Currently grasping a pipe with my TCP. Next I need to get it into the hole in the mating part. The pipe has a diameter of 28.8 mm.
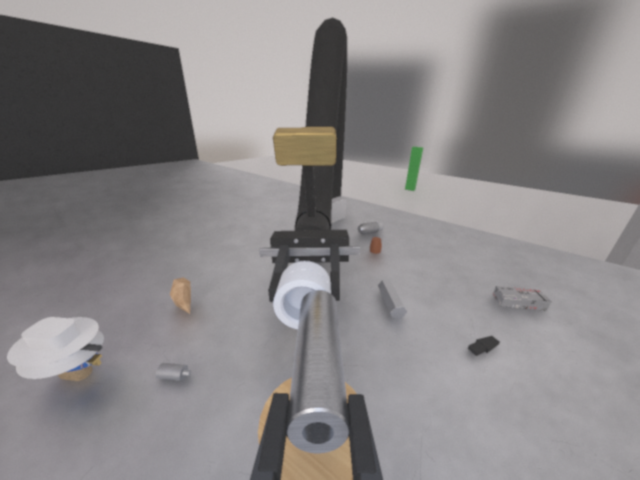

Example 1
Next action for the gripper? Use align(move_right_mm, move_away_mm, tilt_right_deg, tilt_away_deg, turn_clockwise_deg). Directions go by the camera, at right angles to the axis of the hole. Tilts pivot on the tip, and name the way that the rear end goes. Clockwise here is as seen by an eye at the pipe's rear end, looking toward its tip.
align(-12.9, 3.4, -1, 0, 0)
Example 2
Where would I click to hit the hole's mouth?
(302, 305)
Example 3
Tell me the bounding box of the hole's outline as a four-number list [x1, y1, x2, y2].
[282, 288, 322, 322]
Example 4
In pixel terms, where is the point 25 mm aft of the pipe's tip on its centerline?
(318, 325)
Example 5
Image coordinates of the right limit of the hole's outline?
(322, 307)
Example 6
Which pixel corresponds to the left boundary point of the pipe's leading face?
(300, 304)
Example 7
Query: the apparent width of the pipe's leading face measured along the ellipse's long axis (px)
36
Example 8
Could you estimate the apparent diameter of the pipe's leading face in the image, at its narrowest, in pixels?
30
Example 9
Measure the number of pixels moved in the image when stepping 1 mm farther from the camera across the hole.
1.0
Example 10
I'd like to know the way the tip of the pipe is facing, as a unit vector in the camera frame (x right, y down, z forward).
[-0.01, -0.34, 0.94]
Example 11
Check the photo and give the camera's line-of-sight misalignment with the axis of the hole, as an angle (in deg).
34
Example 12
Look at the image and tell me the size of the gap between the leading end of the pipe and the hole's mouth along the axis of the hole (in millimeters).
2.7
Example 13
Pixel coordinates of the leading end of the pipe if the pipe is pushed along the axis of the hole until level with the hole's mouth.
(318, 303)
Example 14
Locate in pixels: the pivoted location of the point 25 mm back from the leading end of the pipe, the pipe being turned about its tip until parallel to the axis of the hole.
(317, 325)
